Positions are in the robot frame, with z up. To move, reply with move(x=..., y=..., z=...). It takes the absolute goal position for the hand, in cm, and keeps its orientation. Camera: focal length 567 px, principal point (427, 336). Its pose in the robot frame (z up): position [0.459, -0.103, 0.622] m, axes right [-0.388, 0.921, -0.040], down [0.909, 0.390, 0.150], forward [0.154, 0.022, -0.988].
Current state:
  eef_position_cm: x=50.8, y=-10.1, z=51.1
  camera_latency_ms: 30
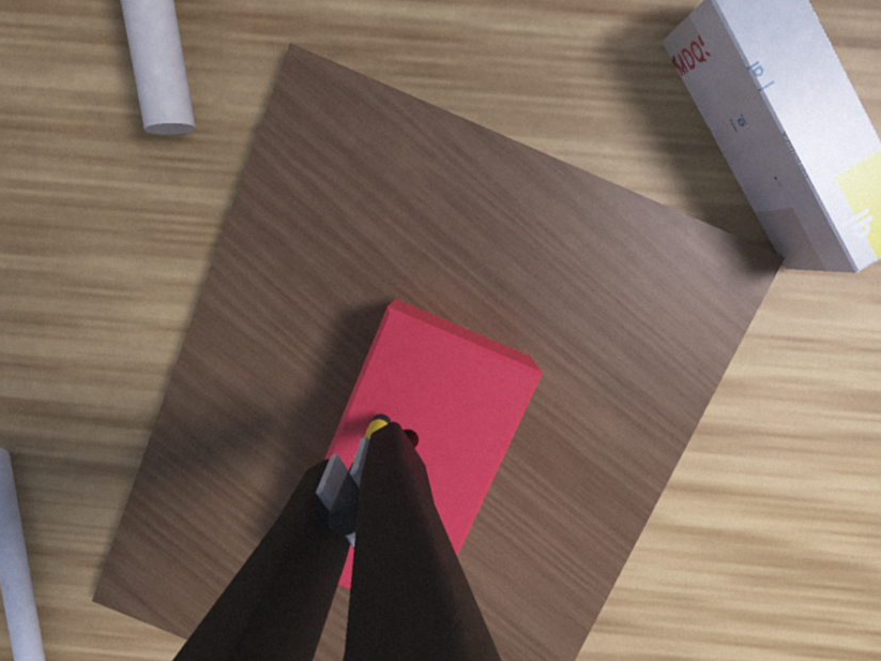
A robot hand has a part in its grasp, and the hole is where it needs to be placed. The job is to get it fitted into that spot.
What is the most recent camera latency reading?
30 ms
